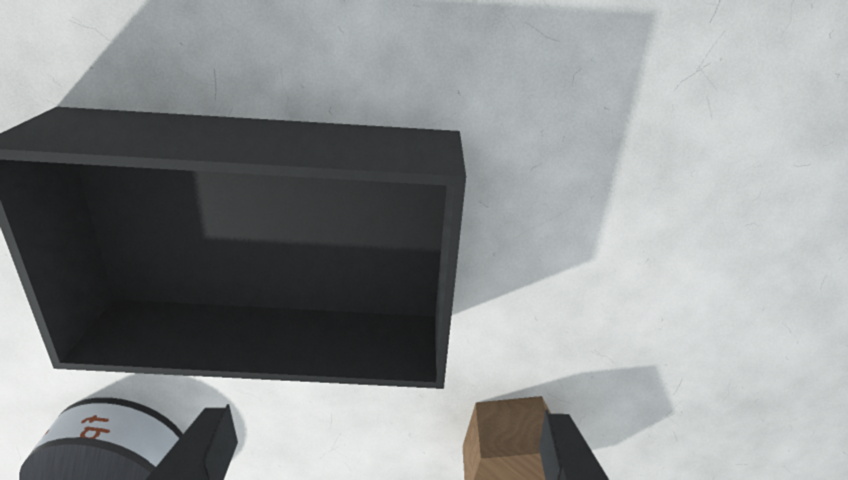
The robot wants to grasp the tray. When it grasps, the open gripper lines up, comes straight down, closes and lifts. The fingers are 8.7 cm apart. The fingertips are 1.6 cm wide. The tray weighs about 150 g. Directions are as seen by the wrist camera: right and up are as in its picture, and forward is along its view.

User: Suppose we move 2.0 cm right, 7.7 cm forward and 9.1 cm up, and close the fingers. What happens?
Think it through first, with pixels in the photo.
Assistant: Open fingertips: [344, 148] and [549, 152]
Their height above the table: 1.8 cm
Way in: a finger hits the tray at [329, 167].
Answer: A finger hits the tray on the way in.

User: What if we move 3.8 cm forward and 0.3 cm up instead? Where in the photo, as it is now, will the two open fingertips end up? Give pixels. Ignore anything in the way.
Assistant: [271, 378] and [518, 382]

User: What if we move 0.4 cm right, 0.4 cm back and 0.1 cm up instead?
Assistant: [242, 426] and [559, 431]

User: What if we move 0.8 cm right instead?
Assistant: [261, 423] and [569, 428]

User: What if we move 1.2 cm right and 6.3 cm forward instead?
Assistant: [319, 370] and [538, 374]

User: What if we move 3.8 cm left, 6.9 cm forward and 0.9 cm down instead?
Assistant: [200, 389] and [413, 393]

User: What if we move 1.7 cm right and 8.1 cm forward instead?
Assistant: [339, 360] and [541, 363]
